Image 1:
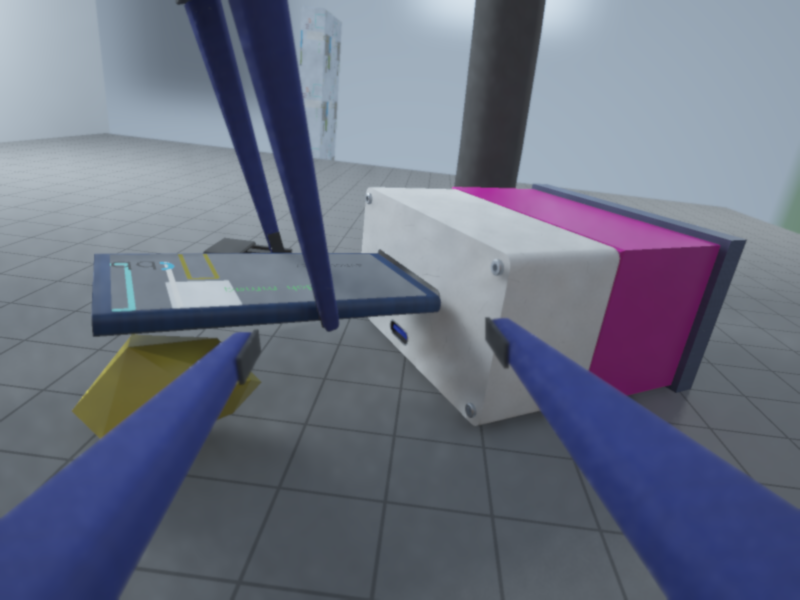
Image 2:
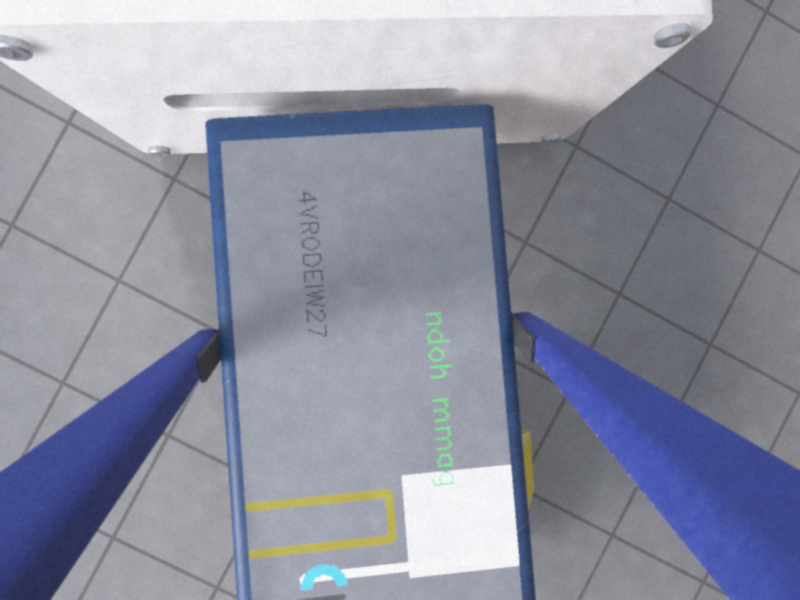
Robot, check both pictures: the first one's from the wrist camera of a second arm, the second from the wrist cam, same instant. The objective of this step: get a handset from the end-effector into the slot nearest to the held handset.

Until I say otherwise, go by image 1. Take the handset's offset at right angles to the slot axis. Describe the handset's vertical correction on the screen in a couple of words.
Move it up
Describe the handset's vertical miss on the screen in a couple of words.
Too far down
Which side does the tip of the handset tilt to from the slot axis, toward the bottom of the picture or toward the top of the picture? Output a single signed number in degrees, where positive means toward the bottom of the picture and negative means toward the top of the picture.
2
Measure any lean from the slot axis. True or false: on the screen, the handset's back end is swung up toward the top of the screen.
True
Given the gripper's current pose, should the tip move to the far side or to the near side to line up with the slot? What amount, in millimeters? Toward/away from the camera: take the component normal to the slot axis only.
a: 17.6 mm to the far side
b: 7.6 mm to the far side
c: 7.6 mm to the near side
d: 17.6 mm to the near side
b
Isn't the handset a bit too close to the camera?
Yes
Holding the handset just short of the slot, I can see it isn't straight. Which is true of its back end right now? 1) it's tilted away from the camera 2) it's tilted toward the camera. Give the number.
2
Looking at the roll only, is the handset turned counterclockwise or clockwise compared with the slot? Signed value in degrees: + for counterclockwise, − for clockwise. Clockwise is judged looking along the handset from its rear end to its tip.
0
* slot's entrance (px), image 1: x=405, y=276
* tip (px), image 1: x=404, y=279
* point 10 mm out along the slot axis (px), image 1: x=385, y=278
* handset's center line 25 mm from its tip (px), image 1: x=352, y=281
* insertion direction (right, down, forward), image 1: [0.88, -0.08, 0.46]
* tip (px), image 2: x=352, y=117
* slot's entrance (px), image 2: x=316, y=99
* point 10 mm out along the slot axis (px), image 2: x=318, y=146
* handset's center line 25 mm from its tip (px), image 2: x=361, y=233
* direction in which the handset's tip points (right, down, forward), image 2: [-0.08, -1.00, 0.03]
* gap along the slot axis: 4.5 mm
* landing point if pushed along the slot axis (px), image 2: x=351, y=95
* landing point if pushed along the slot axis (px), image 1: x=413, y=279
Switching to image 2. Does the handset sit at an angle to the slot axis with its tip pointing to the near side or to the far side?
far side
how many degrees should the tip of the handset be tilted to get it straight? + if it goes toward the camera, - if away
+3°
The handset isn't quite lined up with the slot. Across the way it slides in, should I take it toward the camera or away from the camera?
away
